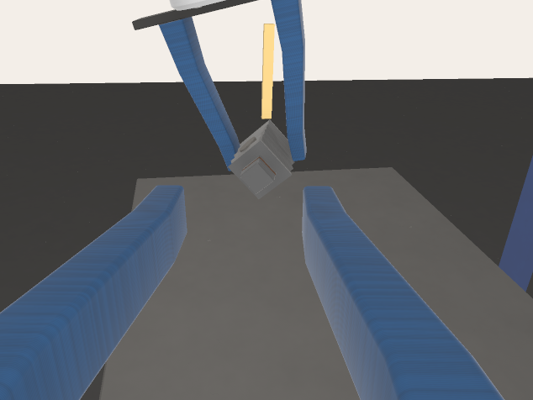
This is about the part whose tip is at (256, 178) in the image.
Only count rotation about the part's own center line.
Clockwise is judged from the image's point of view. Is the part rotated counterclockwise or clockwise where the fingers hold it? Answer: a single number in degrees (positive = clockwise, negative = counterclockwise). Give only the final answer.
-29
